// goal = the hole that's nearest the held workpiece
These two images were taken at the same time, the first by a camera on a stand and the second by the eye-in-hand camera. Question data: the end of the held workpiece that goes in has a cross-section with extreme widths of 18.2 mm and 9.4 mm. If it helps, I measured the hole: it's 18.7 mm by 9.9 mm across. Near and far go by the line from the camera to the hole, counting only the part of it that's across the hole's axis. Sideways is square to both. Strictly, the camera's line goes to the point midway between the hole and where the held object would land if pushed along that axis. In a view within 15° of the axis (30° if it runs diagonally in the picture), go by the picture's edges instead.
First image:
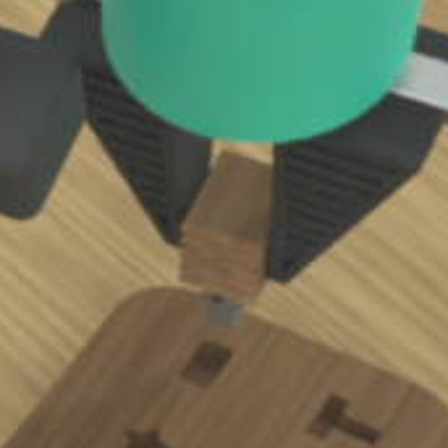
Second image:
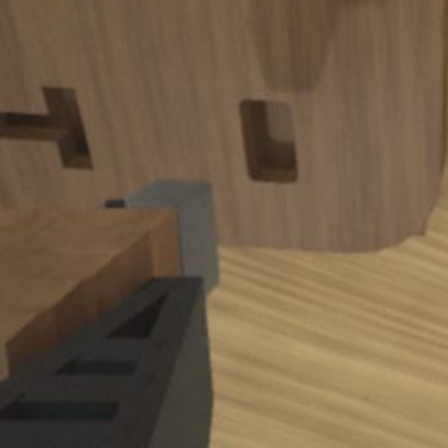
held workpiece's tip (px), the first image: (230, 301)
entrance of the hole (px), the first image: (206, 363)
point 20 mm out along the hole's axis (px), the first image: (217, 311)
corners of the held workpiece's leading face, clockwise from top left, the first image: (227, 271), (257, 282), (233, 331), (203, 320)
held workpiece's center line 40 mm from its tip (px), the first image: (239, 212)
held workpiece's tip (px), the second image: (187, 232)
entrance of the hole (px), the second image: (269, 142)
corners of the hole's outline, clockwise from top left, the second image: (237, 98), (291, 102), (299, 184), (248, 181)
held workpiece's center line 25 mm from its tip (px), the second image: (78, 325)
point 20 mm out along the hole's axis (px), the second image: (223, 210)
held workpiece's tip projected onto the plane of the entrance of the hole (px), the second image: (252, 141)
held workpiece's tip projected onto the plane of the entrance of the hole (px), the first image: (216, 368)
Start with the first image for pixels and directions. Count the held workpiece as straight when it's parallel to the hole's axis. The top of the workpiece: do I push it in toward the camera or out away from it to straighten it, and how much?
Out away from the camera, 15 degrees
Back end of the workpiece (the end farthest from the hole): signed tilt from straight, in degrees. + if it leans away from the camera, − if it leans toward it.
-15°
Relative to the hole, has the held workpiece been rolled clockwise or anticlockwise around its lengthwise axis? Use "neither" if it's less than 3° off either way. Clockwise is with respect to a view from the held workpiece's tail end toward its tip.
anticlockwise
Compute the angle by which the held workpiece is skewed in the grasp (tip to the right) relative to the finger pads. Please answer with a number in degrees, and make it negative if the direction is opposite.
0
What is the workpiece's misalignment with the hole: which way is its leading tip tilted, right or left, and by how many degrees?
Right, 4 degrees
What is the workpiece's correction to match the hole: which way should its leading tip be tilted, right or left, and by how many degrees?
Left, 4 degrees
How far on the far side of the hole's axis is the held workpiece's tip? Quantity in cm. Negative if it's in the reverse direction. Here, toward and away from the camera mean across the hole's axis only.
-0.09
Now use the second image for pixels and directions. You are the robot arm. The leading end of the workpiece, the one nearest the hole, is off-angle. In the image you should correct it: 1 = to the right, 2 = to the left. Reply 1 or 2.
2
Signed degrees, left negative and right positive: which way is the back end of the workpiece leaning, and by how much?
-9°
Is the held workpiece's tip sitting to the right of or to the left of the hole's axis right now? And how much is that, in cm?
left, 0.27 cm
